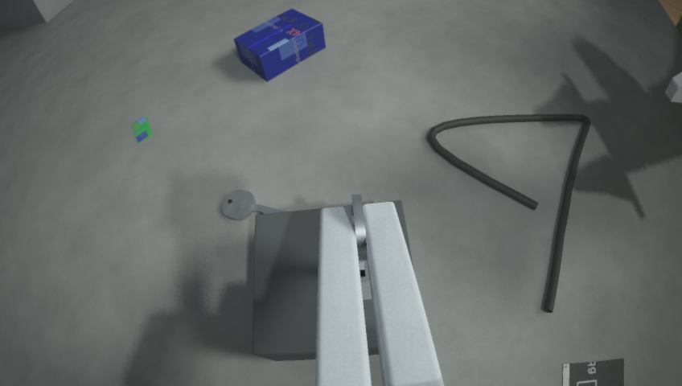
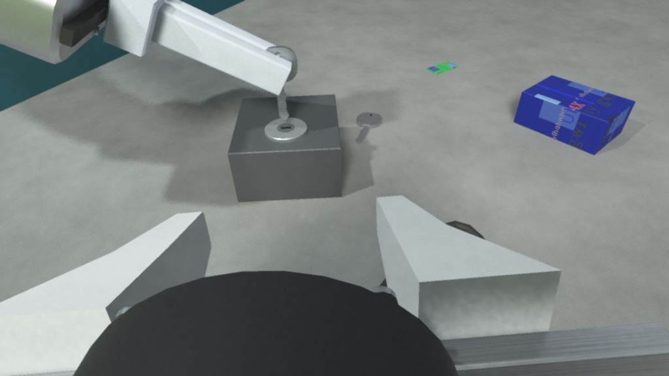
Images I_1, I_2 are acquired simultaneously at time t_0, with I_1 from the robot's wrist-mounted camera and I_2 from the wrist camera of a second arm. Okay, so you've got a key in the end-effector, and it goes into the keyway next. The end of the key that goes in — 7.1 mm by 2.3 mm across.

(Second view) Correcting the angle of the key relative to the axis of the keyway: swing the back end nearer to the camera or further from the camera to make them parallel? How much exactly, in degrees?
0°

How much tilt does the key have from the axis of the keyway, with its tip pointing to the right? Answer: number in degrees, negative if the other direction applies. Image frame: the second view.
0

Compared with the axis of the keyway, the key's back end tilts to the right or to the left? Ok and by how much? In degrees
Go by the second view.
0°

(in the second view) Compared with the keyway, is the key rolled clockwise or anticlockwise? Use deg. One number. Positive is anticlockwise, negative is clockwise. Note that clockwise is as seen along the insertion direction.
0

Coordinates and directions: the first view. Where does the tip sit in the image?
(361, 264)

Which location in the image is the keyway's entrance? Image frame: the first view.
(361, 269)

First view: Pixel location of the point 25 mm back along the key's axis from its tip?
(360, 244)

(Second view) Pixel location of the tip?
(284, 118)

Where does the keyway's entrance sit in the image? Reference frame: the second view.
(285, 127)

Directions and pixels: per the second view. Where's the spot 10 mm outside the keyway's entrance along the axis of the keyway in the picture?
(284, 115)

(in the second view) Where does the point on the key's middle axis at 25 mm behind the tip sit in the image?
(281, 86)

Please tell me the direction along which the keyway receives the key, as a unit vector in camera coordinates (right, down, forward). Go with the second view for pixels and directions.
[0.03, 0.78, 0.63]

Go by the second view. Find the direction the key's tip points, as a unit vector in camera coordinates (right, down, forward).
[0.02, 0.78, 0.63]

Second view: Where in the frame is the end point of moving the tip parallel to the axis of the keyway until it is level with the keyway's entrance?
(285, 127)

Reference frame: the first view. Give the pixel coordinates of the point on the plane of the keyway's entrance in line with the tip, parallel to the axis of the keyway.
(361, 269)

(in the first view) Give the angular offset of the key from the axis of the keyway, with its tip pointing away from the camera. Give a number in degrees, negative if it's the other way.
-1
